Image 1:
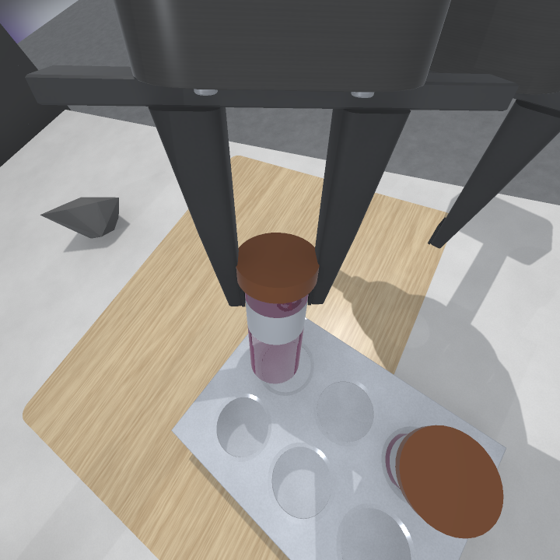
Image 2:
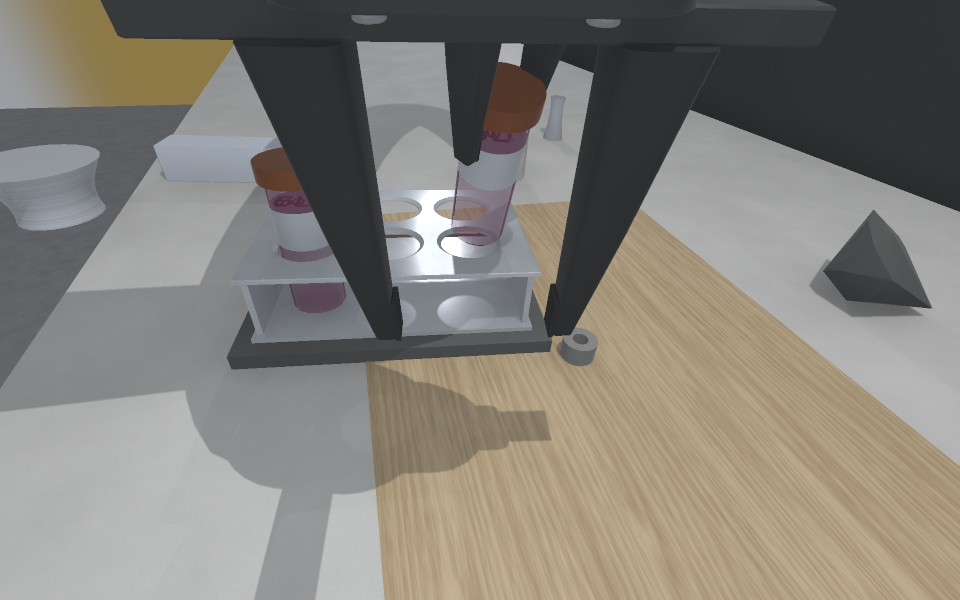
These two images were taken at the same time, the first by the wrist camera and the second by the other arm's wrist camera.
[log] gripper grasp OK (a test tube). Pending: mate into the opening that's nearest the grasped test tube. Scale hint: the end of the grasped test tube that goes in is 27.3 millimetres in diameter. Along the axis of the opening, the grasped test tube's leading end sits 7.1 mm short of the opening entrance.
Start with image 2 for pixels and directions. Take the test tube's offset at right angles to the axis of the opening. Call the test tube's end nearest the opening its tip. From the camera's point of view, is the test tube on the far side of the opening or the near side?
The far side

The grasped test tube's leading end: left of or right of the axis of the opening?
right

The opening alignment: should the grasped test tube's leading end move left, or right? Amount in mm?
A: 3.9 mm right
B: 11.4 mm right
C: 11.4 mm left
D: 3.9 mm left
D

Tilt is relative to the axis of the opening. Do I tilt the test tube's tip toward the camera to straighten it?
Yes.

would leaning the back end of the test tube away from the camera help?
yes
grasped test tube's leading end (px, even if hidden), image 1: (274, 361)
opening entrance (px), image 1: (285, 365)
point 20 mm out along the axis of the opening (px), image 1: (279, 357)
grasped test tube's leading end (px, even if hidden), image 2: (477, 226)
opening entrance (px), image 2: (468, 241)
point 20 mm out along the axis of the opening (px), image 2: (470, 206)
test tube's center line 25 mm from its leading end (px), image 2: (483, 191)
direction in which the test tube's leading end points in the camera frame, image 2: [-0.13, 0.53, 0.83]
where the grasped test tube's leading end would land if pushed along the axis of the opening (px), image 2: (476, 238)
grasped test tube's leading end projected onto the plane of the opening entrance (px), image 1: (277, 364)

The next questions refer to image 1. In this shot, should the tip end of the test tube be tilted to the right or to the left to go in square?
It should be tilted to the right.

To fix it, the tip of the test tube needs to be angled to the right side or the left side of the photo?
It needs to be angled to the right side.
